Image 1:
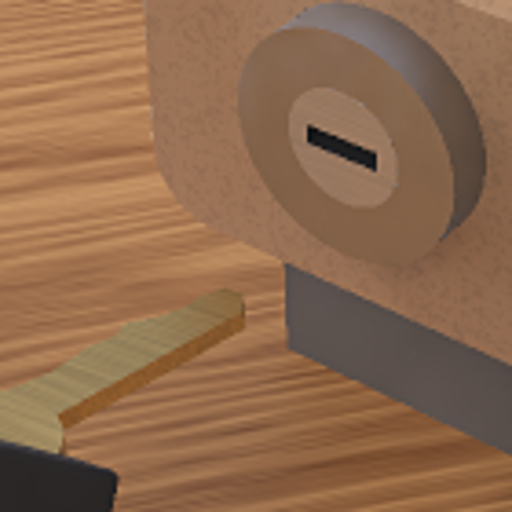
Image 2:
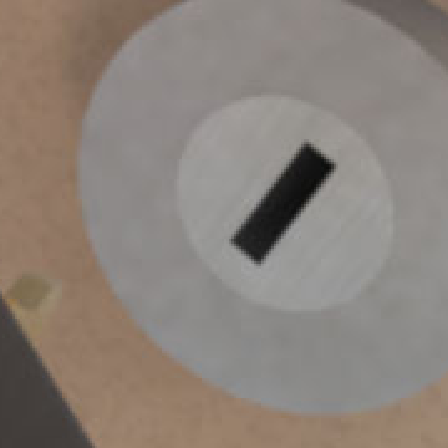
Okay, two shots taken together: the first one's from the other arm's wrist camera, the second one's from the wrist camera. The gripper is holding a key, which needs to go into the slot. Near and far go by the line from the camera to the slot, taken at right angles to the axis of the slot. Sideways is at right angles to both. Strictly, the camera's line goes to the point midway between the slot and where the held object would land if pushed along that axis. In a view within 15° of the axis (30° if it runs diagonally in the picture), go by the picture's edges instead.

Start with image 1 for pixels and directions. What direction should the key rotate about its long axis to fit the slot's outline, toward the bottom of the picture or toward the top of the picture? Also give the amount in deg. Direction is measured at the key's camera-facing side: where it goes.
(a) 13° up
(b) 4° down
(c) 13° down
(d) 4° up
c
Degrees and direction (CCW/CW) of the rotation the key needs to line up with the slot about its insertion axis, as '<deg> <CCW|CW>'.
13 CW
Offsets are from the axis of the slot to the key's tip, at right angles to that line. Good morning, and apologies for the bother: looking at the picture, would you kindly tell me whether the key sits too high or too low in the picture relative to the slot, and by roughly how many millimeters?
Too low, by 5.2 mm
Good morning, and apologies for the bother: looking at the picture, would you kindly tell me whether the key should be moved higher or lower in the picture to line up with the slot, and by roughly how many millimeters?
Higher, by 5.2 mm
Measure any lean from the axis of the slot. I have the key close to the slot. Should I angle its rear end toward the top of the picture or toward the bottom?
Bottom
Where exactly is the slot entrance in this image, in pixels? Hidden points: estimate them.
[342, 148]
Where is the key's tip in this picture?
[235, 298]
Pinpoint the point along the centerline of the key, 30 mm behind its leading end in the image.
[9, 422]
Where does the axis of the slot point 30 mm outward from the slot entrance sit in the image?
[165, 288]
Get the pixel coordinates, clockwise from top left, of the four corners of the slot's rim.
[307, 124], [377, 153], [377, 172], [308, 143]
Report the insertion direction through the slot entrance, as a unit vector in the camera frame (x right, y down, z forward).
[0.60, -0.44, 0.67]
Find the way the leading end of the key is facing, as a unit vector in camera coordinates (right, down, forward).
[0.68, -0.31, 0.66]
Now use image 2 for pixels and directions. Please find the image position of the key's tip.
[42, 296]
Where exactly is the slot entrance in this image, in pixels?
[282, 204]
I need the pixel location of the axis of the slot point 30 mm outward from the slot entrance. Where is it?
[68, 369]
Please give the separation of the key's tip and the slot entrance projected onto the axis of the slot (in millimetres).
22.4 mm
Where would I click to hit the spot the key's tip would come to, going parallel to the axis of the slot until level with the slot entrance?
[201, 182]
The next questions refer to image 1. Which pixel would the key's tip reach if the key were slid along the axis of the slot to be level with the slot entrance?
[361, 193]
